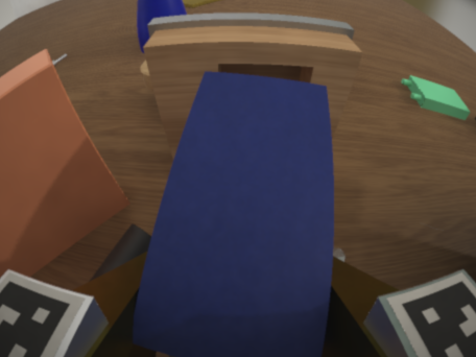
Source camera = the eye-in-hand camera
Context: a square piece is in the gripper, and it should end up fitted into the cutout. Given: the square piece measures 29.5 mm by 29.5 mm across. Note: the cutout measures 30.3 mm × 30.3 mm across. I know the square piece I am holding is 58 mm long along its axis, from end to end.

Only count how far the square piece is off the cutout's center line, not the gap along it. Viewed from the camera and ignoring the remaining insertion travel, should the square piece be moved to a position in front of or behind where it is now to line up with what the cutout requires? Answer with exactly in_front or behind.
behind
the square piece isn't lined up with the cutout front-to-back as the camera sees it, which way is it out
forward, toward the camera
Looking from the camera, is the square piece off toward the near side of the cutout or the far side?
Near side
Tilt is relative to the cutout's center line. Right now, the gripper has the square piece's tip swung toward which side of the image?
Right
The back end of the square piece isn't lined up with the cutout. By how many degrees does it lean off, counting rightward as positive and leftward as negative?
-11°
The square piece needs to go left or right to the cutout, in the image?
Right
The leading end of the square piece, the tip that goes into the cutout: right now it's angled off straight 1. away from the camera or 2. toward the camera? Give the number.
2
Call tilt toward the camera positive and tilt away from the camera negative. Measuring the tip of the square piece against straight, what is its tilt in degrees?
+8°
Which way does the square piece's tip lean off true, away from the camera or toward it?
Toward
